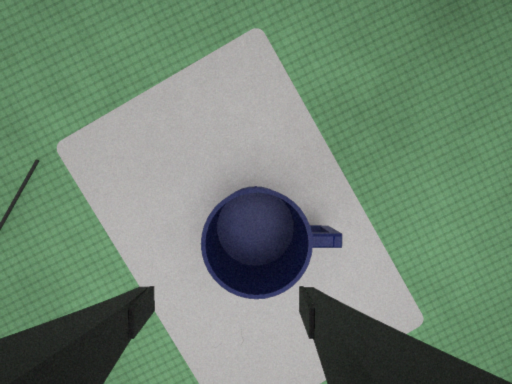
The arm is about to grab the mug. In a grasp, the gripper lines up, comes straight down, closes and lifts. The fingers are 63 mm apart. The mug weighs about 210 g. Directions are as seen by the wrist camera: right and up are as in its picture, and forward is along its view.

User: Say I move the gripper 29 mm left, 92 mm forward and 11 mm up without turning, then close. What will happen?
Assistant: It's held firmly, and lifts cleanly.

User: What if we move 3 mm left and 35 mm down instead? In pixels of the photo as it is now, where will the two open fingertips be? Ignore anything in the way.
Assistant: (147, 377) and (291, 376)

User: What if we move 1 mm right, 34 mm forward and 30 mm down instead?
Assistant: (179, 326) and (290, 326)
